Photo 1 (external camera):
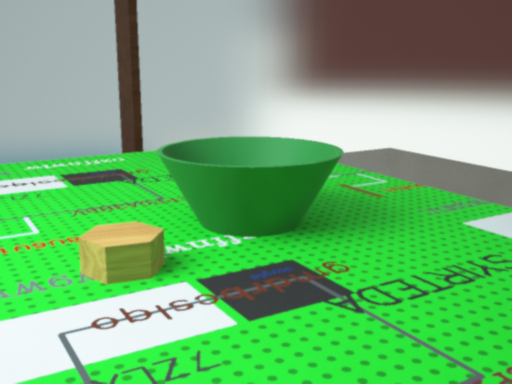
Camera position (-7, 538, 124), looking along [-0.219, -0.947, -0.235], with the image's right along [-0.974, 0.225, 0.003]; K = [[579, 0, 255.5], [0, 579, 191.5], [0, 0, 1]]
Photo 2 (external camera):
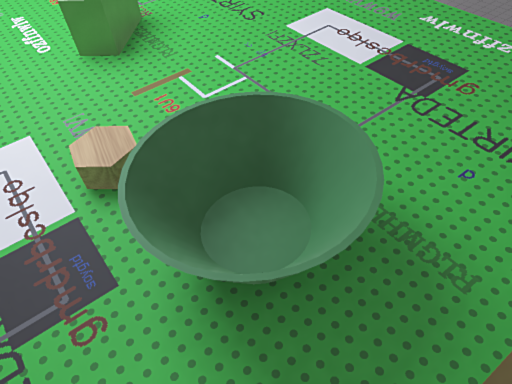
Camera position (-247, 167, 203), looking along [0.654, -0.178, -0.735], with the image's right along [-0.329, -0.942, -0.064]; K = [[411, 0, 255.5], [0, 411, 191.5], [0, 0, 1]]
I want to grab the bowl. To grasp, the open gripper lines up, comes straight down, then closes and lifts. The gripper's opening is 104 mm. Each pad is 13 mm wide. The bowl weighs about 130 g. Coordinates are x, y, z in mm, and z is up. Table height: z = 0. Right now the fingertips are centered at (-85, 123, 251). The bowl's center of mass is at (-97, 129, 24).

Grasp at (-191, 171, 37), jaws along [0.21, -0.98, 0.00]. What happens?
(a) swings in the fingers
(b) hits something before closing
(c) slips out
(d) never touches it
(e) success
d
